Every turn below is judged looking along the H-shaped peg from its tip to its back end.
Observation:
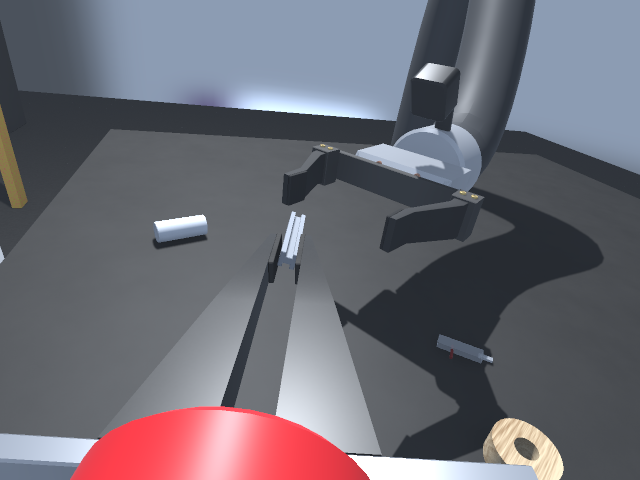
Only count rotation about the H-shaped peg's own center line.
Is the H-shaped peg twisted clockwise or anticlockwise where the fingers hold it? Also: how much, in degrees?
anticlockwise, 15°
